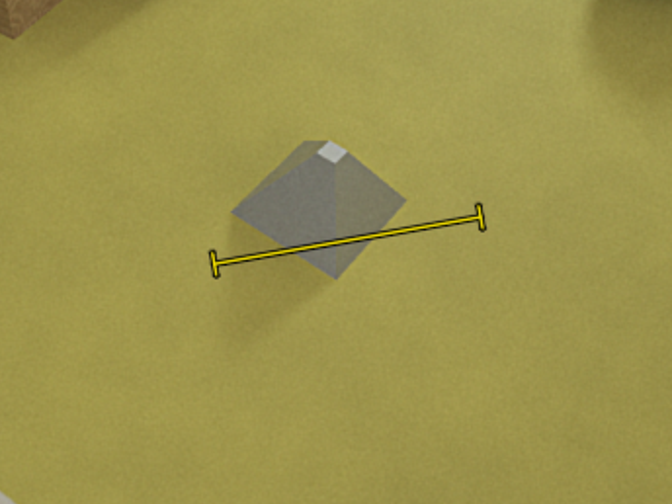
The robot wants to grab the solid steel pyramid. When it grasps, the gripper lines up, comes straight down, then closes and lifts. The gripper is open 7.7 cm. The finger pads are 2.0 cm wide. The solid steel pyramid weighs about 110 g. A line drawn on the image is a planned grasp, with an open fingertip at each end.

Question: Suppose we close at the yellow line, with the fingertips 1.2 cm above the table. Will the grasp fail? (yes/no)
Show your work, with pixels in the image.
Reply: Open fingertips: (214, 263) and (480, 217)
Way in: clear.
The fingers overlap it by 0.3 cm from their tips.
They meet a corner or a slope.
That's too steep for friction to hold.
Answer: yes
